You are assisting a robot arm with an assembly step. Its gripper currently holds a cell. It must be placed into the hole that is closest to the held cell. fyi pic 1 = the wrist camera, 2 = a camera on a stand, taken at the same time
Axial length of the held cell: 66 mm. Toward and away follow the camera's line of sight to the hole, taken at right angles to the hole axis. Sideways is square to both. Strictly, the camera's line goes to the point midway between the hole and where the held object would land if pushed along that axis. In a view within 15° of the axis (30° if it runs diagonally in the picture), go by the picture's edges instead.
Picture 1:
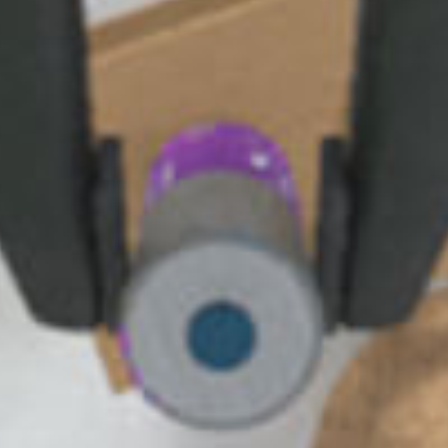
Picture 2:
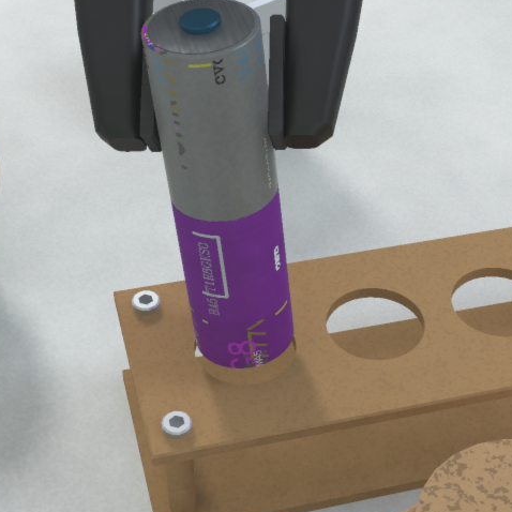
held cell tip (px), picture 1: (221, 195)
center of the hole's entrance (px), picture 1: (218, 188)
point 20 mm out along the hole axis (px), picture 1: (236, 230)
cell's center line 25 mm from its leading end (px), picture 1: (221, 238)
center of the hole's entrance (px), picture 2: (245, 346)
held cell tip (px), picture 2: (245, 335)
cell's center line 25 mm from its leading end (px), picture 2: (230, 230)
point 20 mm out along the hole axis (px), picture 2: (244, 269)
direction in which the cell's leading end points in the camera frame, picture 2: [0.05, 0.74, 0.67]
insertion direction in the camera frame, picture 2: [-0.05, 0.70, 0.72]
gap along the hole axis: 3.1 mm
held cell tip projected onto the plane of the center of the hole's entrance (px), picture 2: (245, 346)
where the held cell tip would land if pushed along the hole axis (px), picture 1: (218, 188)
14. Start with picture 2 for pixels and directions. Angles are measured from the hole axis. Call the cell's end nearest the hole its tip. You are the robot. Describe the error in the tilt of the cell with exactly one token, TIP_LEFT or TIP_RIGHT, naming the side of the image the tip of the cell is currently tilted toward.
TIP_RIGHT
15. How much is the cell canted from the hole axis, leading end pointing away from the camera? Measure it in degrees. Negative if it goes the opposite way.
-4
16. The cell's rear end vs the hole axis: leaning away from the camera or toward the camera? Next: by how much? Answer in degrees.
away, 4°
